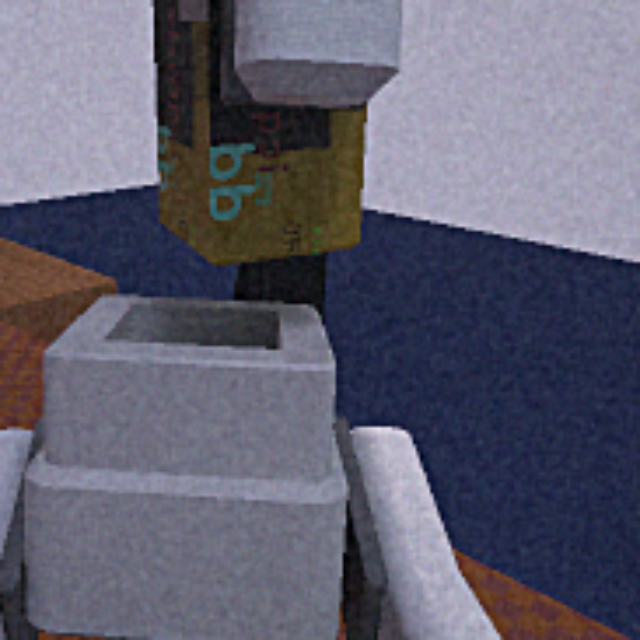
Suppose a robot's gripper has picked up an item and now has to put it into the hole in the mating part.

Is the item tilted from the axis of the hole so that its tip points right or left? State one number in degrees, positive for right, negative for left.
2

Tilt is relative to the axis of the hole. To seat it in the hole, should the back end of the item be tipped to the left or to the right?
right

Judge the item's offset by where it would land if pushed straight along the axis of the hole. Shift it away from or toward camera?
Toward

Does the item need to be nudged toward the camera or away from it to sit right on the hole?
Toward it

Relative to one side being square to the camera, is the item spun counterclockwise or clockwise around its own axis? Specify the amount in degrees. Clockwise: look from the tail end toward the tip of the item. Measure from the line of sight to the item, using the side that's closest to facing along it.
counterclockwise, 24°

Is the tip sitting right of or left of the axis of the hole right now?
right

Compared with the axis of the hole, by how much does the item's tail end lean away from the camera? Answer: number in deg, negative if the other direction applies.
-9

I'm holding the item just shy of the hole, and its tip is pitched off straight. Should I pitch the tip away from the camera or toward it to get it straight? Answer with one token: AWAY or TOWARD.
TOWARD

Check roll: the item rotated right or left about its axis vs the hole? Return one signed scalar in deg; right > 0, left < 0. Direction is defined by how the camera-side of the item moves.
25

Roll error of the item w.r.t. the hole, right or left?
right
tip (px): (254, 238)
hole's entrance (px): (199, 324)
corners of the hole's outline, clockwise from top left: (132, 303), (278, 310), (282, 349), (103, 340)
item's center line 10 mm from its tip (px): (255, 132)
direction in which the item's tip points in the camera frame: [0.01, 0.95, 0.31]
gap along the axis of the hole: 7.8 mm
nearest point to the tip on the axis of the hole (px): (202, 240)
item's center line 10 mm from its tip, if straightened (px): (259, 131)
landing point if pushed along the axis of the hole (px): (250, 319)
